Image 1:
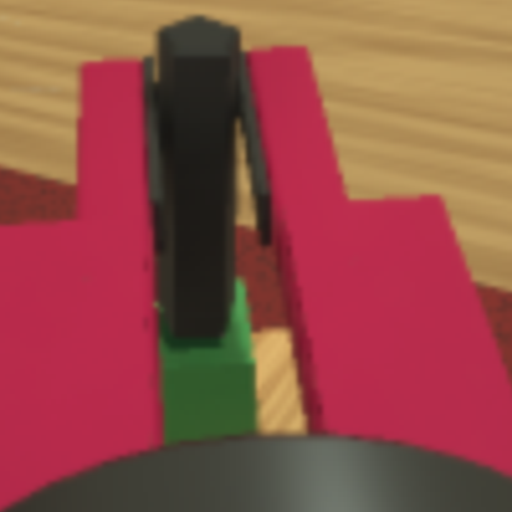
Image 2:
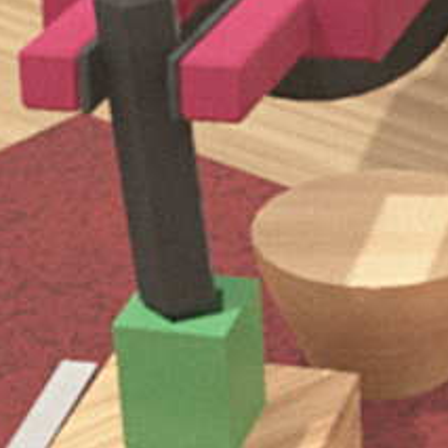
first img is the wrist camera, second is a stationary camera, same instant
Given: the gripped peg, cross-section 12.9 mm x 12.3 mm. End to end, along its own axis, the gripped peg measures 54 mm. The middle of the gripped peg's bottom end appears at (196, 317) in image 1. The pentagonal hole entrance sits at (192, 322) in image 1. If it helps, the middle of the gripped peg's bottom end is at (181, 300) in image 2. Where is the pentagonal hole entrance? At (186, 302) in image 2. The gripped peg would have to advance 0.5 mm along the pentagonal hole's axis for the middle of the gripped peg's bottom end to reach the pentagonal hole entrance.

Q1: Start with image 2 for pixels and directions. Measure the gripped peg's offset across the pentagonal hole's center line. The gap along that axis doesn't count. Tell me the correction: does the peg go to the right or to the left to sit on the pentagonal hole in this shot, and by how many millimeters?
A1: To the right, 1 millimeter
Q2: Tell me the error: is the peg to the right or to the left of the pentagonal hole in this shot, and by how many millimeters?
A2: To the left, 1 millimeter
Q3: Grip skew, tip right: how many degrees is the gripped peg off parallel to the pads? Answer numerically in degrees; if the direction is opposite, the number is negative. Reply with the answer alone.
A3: 3.8
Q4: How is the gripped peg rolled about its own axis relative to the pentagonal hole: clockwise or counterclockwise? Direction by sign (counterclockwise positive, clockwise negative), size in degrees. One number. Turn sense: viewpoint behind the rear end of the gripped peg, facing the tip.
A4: 0.3
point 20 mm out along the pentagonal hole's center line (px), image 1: (185, 224)
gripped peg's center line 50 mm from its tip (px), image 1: (199, 55)
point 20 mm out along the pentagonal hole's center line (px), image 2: (178, 191)
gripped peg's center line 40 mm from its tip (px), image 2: (147, 71)
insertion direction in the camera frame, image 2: [0.10, 0.87, 0.49]
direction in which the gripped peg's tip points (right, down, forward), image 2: [0.16, 0.87, 0.47]
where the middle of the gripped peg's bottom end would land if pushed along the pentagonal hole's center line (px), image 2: (181, 303)
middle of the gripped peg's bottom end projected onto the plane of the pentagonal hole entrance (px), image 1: (197, 320)
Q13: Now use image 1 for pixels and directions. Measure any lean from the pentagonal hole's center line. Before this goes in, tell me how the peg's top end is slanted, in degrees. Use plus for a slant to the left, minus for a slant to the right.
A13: -3.8°
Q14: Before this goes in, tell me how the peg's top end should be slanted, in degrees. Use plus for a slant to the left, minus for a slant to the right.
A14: +3.8°
